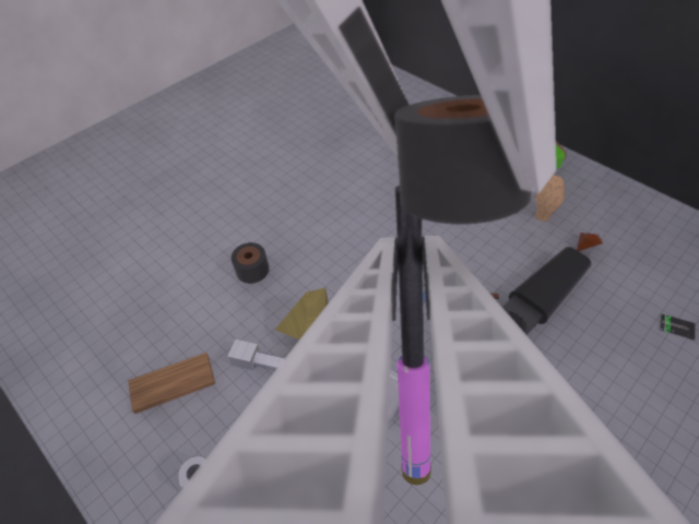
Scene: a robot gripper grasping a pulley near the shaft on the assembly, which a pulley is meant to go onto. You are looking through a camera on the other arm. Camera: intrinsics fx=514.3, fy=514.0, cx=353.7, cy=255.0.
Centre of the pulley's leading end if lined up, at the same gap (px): [407, 180]
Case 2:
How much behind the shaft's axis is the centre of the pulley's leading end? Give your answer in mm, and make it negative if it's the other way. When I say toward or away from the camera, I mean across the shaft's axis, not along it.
-15.1
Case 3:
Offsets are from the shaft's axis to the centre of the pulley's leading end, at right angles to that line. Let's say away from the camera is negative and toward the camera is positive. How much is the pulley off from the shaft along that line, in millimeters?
+15.1 mm
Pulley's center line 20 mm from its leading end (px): [463, 114]
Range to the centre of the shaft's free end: 13.9 cm
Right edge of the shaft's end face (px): [421, 188]
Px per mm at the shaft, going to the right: 3.8
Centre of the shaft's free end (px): [408, 188]
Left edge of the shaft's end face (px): [394, 188]
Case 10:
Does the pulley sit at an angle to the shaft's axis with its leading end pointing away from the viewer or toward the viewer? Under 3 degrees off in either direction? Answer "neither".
neither
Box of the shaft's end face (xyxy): [394, 183, 421, 193]
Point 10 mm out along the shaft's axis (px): [407, 151]
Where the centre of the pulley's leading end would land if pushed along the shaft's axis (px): [463, 209]
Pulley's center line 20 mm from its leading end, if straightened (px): [466, 114]
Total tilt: 2 degrees
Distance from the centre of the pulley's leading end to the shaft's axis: 20.5 mm
